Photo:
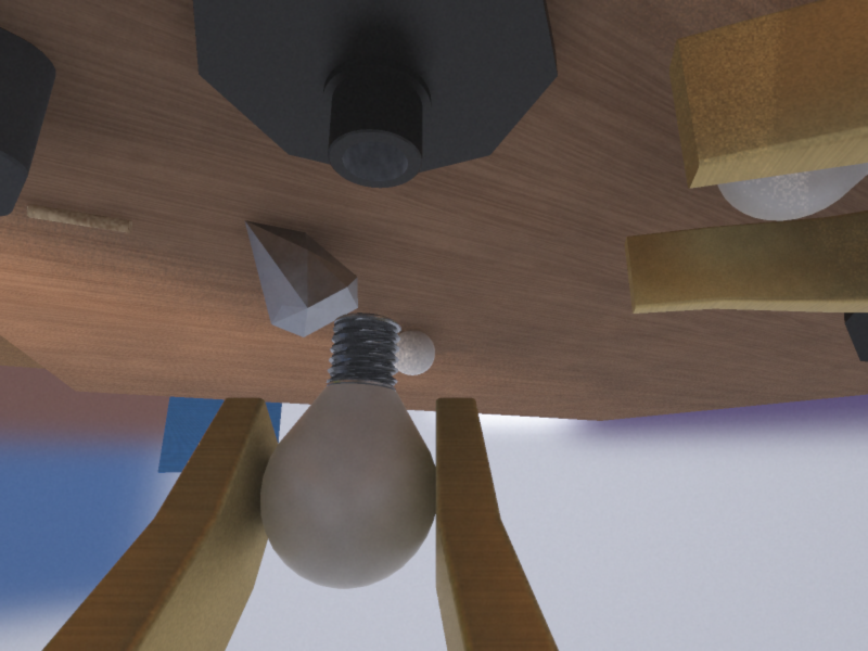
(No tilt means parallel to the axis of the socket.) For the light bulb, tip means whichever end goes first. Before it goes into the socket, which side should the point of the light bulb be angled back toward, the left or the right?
It should be angled back toward the left.

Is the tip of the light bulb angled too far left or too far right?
Too far right

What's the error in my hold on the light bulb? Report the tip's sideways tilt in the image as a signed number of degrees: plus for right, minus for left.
2.8°

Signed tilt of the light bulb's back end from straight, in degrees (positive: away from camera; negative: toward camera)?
-2.4°

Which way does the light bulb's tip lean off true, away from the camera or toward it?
Away

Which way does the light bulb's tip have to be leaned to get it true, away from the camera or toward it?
Toward
